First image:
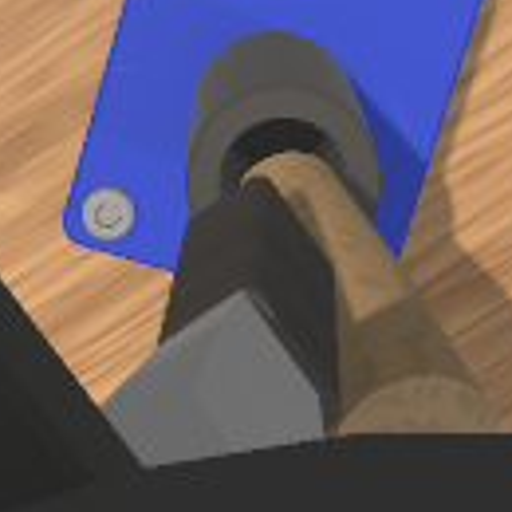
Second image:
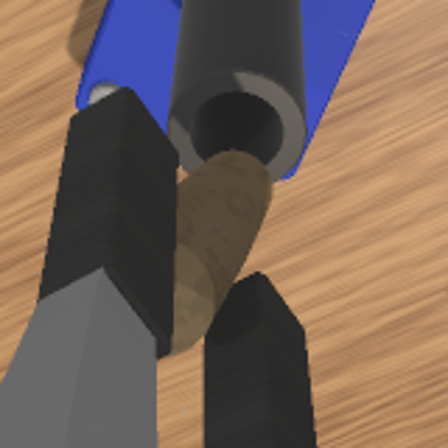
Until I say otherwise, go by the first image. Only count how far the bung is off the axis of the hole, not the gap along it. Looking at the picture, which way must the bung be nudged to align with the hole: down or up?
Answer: Down
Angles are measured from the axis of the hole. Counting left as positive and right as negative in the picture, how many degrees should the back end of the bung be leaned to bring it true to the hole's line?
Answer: 12°
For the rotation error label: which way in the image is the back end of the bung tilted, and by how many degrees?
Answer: Right, 12°
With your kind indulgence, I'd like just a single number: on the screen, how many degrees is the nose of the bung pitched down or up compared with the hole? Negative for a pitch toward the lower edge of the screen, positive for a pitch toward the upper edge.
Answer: +15°
